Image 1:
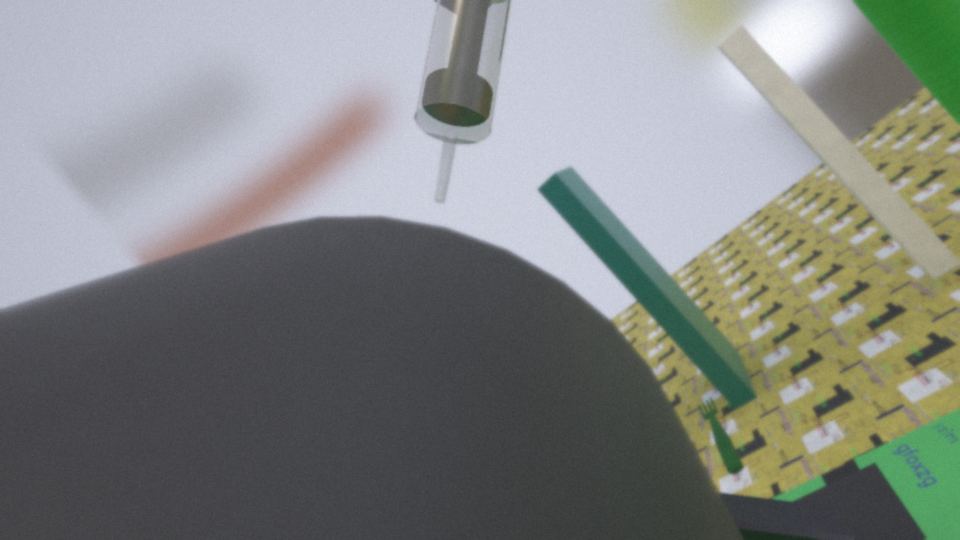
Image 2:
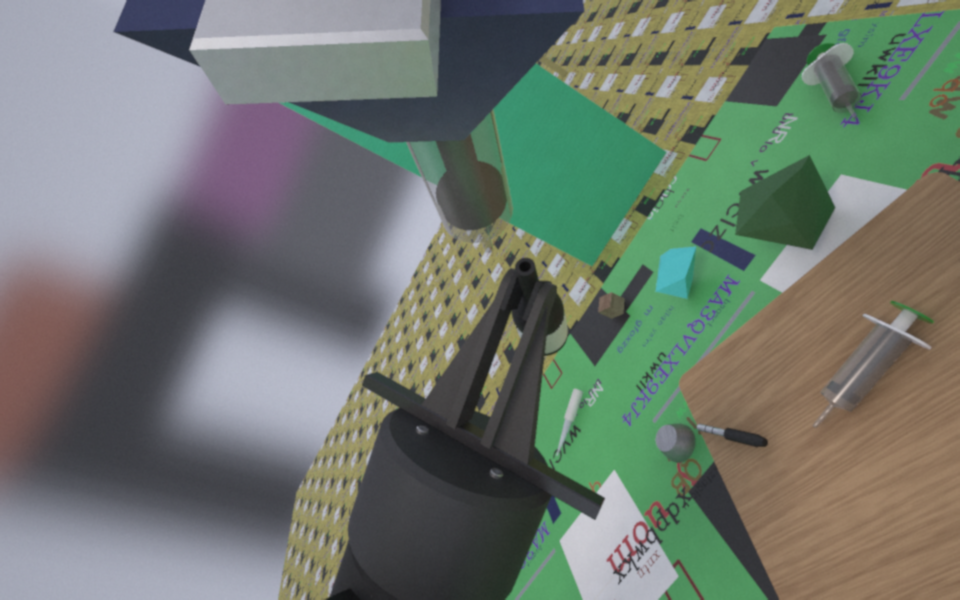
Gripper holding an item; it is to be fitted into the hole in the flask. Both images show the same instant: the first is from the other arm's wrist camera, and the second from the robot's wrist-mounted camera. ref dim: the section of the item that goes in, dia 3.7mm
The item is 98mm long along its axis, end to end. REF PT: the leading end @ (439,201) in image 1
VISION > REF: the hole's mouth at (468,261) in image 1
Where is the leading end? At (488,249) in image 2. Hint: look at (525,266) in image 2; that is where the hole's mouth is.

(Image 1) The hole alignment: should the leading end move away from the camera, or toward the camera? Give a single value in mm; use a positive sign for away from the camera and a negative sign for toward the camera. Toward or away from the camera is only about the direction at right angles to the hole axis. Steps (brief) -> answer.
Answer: Image 1: leading end at (439,201), hole at (468,261)
Image 2: leading end at (488,249), hole at (525,266)
Let g be the gap along the axis, d the offset away from image 1's camera, and s the offset to the right in image 1
s ≈ -9.5 mm
In image 1 it looks 14.7 mm out along the axis: 0.97 g - 0.24 d - 0.01 s = 14.7
In image 2 it looks 8.8 mm out along the axis: 0.48 g + 0.74 d - 0.48 s = 8.8
Solving: g = 14.2 mm, d = -3.5 mm
Answer: 3.5
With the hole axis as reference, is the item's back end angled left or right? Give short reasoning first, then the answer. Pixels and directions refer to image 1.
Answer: Leading end at (439,201)
50 mm back along its center line: (468,38)
If it were straight, that would be at (461,36)
The difference has a component of 6.3 px right
At about 3.52 px/mm, that's 6.3 / 3.52 = 1.8 mm
Its back end leans asin(1.8 / 50) = 2° that way, so its leading end points left
Answer: Right
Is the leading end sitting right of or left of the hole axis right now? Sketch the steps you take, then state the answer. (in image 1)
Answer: Leading end at (439,201), hole at (468,261)
Gap along the axis ≈ 14.2 mm
Pushed straight in, it lands at (432,253)
Its miss has a component of 36.8 px left
Scale that way ≈ 3.85 px/mm
Offset = 36.8 / 3.85 = 9.6 mm
Answer: Left
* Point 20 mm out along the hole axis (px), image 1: (476,190)
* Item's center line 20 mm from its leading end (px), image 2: (478,216)
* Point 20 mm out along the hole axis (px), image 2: (516,237)
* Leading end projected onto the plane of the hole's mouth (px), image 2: (496,268)
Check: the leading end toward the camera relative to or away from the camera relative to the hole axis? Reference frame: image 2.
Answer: Away
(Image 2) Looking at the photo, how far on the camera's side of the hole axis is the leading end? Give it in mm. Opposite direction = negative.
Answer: -2.9
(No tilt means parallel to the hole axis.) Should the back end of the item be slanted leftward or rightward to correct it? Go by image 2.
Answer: It should be slanted leftward.
